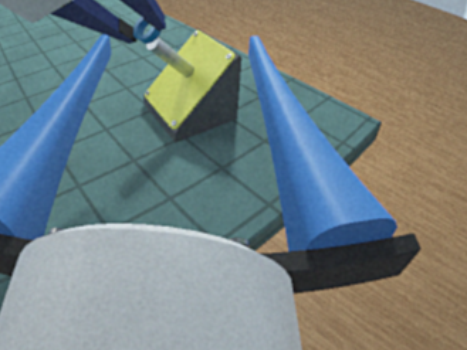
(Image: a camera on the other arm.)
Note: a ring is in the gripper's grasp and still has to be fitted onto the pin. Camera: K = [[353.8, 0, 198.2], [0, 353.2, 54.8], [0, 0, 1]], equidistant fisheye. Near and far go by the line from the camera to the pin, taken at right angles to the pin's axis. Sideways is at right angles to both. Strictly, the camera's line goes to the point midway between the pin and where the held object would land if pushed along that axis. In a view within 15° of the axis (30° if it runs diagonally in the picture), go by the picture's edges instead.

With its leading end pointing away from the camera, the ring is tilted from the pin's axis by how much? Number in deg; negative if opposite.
10
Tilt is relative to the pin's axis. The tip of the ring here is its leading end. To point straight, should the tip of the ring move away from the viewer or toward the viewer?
toward
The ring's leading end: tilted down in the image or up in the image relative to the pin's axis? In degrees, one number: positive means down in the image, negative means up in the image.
-2
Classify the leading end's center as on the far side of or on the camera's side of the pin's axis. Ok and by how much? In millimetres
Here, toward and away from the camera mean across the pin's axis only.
Hard to tell from this view: somewhere between 12.0 mm to the camera's side and 1.0 mm to the camera's side. I'd look again from closer, or from another side.
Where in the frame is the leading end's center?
(150, 31)
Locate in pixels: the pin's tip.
(152, 42)
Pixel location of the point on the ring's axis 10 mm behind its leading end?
(144, 26)
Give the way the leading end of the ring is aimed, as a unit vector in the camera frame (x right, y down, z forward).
[0.49, 0.39, 0.78]
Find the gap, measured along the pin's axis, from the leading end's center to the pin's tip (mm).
12.7 mm
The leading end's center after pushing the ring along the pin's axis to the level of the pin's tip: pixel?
(159, 38)
